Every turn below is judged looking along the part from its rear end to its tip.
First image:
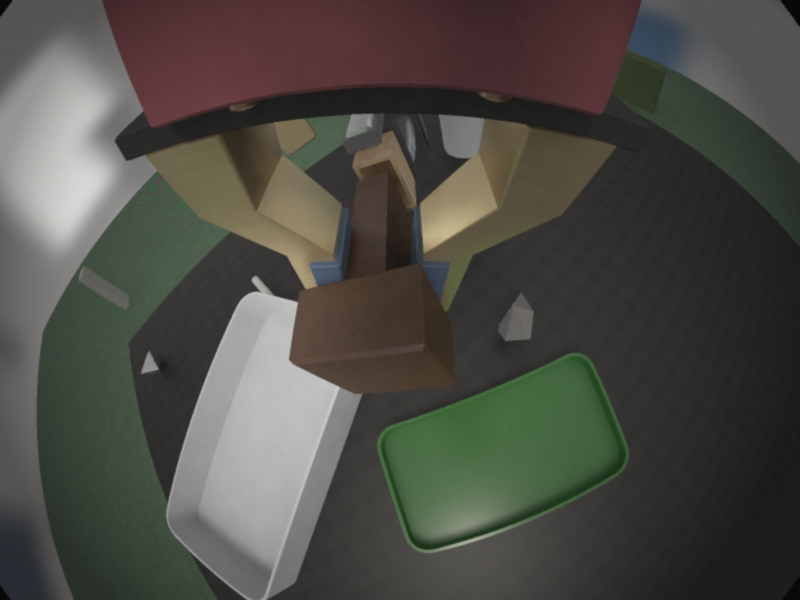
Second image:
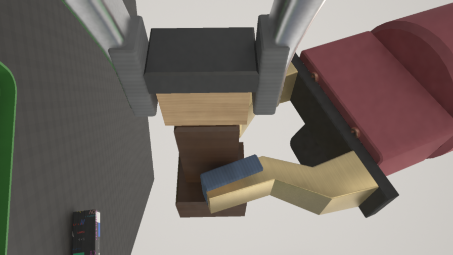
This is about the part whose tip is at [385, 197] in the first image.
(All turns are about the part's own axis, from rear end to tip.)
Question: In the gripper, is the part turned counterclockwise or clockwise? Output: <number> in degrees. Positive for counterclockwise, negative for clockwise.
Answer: 21
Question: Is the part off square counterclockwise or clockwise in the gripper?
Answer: counterclockwise
